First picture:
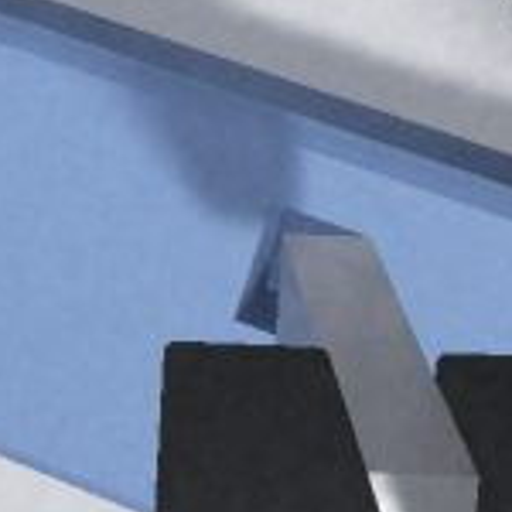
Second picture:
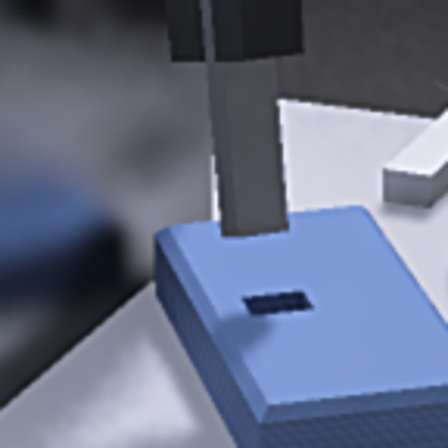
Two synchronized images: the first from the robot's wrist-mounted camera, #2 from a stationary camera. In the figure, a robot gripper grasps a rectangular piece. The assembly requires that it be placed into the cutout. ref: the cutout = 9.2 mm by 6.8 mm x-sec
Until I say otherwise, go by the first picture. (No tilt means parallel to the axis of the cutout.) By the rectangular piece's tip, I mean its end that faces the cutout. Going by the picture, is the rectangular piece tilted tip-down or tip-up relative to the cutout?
tip-up

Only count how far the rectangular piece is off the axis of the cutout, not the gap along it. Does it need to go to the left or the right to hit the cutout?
left

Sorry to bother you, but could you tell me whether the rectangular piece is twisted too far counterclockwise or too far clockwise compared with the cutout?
Counterclockwise

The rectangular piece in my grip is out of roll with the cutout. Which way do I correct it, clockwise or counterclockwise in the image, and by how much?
Clockwise, by 13°.

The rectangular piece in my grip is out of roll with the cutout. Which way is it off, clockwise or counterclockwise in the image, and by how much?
Counterclockwise, by 13°.

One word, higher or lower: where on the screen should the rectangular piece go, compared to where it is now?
lower

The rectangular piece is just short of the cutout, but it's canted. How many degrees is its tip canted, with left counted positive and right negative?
+18°
